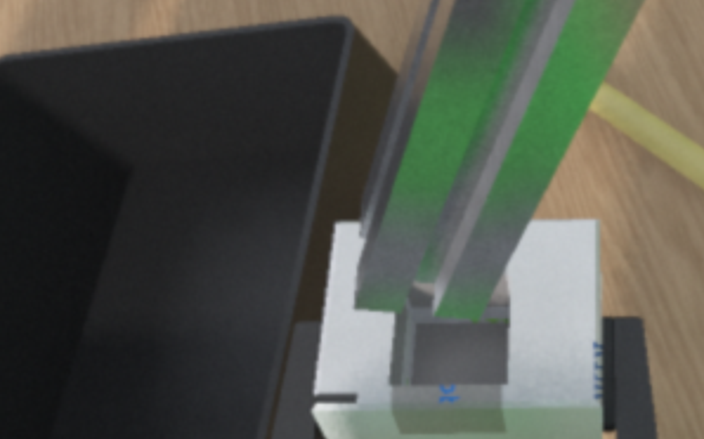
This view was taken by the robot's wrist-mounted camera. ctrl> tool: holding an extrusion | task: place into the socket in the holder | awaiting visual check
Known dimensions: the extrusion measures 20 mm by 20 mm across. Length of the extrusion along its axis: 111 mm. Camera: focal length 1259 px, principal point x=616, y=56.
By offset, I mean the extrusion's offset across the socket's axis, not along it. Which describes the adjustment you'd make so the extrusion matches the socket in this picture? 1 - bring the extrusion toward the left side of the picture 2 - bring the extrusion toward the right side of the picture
2
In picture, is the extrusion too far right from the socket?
No
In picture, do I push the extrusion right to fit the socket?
Yes
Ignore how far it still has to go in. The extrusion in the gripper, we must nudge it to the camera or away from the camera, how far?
To the camera, 3.5 mm.
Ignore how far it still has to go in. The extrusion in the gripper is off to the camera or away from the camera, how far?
Away from the camera, 3.5 mm.
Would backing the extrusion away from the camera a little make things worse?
Yes
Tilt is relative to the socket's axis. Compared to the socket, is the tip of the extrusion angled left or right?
Left.
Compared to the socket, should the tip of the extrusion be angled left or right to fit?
Right.
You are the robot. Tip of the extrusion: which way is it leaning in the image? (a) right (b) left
b
